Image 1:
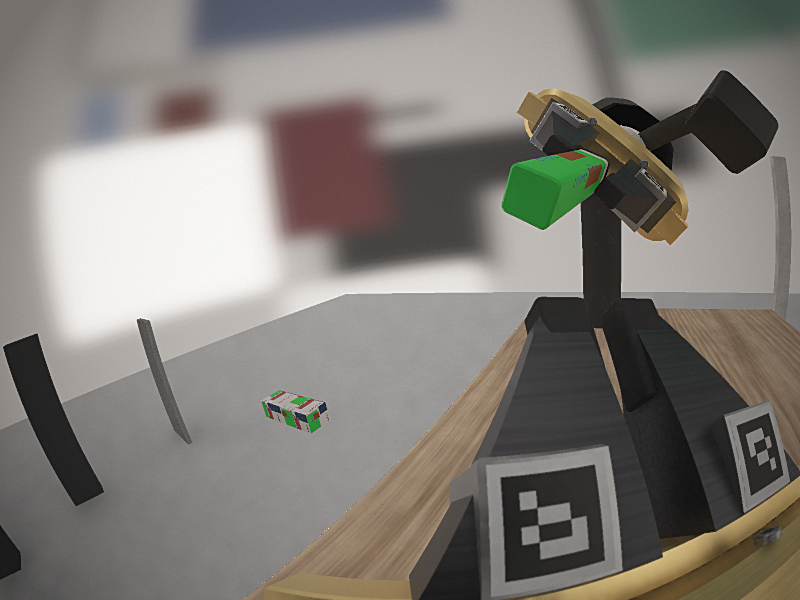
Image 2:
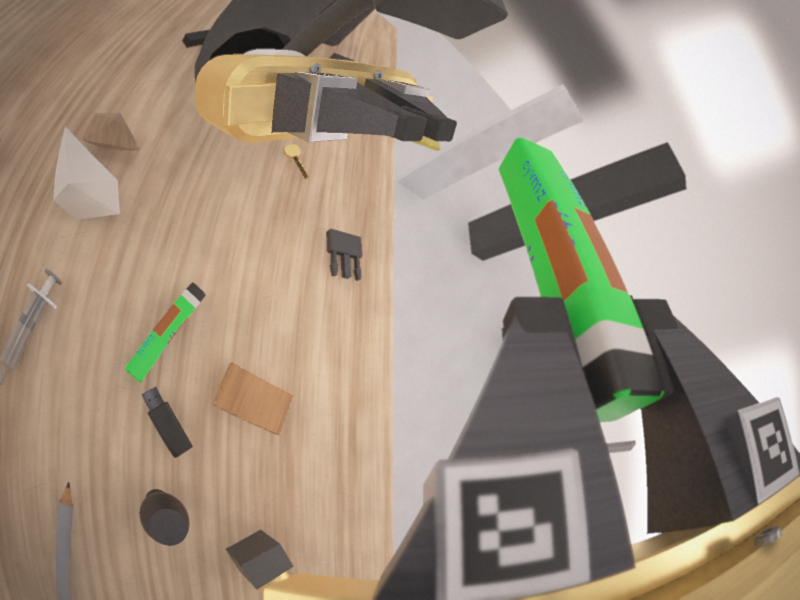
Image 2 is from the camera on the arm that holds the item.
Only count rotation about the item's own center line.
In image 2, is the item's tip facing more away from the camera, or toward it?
Away
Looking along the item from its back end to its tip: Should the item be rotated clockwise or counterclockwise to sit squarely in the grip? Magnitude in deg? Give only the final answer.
17° counterclockwise
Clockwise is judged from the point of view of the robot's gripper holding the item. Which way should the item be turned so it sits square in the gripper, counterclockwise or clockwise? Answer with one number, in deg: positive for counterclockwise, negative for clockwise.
17
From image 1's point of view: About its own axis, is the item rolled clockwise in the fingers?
No
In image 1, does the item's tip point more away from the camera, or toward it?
Toward
